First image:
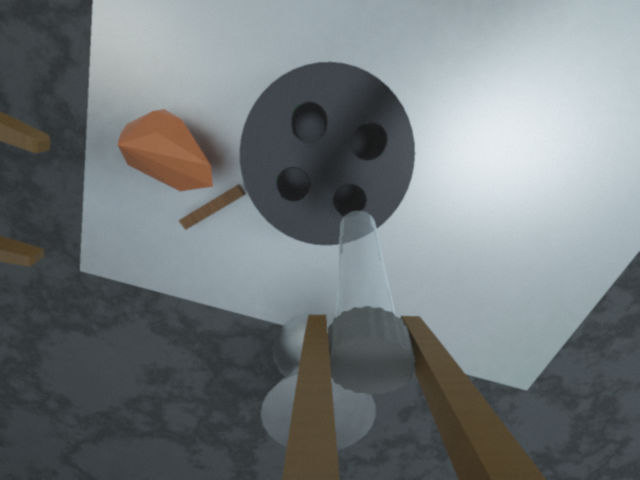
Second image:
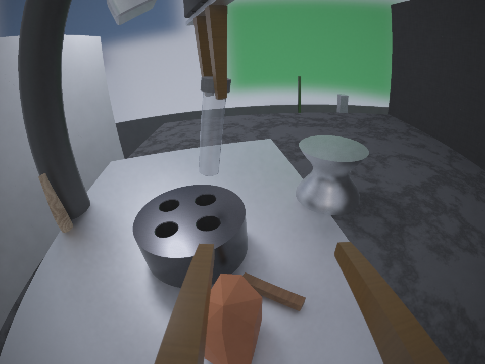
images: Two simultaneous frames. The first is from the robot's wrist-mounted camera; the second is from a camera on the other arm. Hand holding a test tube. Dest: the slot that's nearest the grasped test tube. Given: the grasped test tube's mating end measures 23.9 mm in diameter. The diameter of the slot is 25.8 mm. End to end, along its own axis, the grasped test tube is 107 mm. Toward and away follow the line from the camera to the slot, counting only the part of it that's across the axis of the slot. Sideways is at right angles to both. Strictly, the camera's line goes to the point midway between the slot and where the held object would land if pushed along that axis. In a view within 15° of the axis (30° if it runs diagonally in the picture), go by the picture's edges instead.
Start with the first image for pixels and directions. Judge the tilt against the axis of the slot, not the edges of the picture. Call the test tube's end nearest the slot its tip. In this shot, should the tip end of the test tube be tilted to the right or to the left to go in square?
It should be tilted to the left.
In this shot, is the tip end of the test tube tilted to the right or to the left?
It's tilted to the right.
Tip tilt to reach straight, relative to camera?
5° away from the camera.
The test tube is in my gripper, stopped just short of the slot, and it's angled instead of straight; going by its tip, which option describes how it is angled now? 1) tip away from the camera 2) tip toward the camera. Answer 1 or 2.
2
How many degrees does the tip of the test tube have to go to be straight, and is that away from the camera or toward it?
5°, away from the camera
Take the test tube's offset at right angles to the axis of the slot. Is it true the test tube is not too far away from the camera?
No
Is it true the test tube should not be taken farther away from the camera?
Yes
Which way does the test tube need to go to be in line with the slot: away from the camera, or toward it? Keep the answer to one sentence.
It needs to go toward the camera.
